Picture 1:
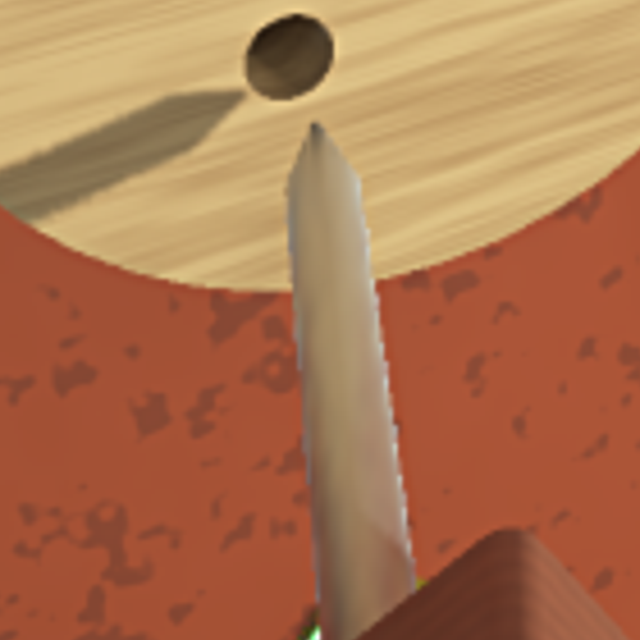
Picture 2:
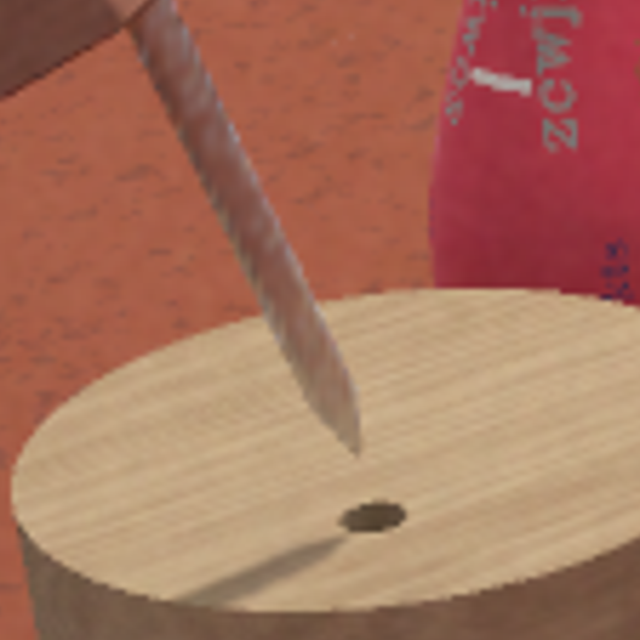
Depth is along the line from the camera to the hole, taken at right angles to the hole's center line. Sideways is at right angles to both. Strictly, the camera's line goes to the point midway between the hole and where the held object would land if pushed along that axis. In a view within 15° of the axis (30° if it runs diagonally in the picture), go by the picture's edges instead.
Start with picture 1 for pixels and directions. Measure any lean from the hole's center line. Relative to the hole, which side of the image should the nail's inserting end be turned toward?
Left

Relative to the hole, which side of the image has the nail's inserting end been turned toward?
Right

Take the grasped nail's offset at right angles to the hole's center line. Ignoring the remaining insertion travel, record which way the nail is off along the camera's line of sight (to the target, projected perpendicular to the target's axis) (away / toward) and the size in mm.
Away, 0.6 mm

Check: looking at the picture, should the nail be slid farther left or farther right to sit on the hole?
Farther right
